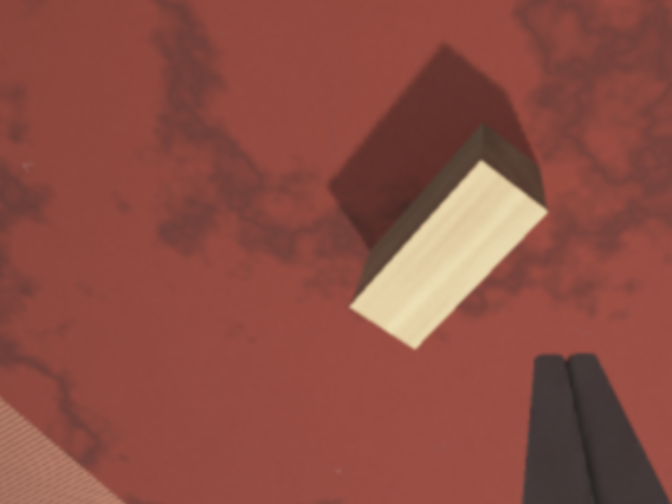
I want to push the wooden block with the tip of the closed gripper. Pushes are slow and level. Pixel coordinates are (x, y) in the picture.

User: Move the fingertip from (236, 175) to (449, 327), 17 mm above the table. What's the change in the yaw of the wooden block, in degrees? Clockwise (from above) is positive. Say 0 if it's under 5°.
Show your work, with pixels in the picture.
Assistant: In the picture, it goes mostly right.
The center of mass is at (449, 233).
The push's line passes below the center of mass.
Pushing right, below the center of mass, turns it counterclockwise.
Answer: -53
